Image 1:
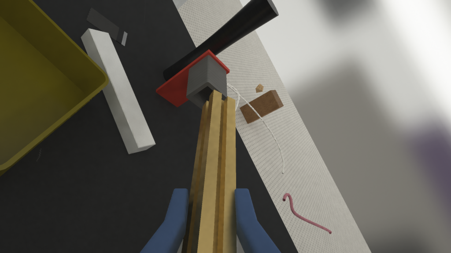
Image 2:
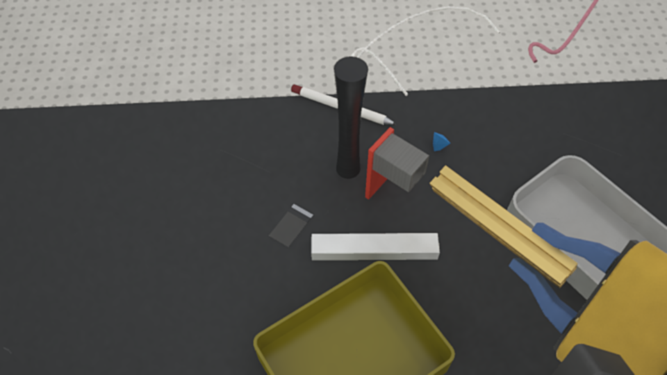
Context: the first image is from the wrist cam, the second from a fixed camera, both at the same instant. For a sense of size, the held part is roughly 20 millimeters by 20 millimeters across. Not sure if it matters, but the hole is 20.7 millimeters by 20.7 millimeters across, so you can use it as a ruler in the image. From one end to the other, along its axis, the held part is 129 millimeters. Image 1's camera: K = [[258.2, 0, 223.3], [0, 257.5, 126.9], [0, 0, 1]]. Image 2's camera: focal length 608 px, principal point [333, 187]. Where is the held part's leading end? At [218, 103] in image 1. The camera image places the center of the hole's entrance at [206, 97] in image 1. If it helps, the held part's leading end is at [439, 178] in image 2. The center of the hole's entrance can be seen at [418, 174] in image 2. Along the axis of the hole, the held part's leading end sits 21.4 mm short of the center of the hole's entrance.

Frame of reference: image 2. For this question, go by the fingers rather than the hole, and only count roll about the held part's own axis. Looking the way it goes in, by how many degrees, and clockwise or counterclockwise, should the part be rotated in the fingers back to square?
It should be rotated 27° counterclockwise back to square.

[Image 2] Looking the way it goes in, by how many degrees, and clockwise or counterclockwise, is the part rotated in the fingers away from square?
It's rotated 27° clockwise away from square.

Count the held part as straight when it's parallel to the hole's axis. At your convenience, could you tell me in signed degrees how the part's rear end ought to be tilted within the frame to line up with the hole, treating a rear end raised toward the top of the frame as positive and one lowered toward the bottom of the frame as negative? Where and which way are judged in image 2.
+5°

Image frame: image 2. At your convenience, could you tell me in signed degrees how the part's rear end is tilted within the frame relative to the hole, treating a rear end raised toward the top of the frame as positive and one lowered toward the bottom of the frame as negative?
-5°

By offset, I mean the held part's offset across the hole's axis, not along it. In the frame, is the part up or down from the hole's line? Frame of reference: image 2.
It's up from the line in the frame.

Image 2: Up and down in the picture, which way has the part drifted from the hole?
Up

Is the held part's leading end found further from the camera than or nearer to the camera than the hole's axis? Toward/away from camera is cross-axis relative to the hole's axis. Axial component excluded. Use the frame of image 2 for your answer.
nearer

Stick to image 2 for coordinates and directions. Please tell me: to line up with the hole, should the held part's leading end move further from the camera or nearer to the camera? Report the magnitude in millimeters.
16.8 mm further

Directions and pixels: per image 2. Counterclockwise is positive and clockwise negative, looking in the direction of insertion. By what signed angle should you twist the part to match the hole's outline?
-21°

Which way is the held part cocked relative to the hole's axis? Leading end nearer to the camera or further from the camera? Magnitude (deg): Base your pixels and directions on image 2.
7 degrees further

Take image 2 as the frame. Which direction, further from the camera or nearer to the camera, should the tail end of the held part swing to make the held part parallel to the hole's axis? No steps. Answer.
further

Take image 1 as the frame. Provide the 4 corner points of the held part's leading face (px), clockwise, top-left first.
[213, 89], [235, 99], [223, 116], [202, 106]

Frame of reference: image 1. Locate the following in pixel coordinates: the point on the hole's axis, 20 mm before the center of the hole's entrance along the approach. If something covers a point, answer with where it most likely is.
[206, 113]

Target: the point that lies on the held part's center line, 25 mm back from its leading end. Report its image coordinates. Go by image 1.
[217, 122]

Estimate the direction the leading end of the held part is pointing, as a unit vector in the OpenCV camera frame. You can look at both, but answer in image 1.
[0.03, -0.67, 0.74]

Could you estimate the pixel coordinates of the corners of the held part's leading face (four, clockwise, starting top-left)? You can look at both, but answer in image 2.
[445, 165], [448, 173], [433, 190], [429, 183]

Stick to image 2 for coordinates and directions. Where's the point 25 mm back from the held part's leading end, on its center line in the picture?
[462, 195]

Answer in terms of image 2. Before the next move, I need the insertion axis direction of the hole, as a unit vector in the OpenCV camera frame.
[-0.78, -0.52, 0.34]

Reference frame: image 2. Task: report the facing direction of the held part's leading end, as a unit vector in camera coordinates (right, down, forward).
[-0.68, -0.58, 0.44]

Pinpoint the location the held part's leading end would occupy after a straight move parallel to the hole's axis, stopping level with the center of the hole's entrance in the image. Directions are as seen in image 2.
[418, 165]

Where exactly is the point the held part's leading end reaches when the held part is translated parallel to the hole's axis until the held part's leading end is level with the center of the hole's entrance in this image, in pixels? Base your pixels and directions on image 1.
[218, 86]
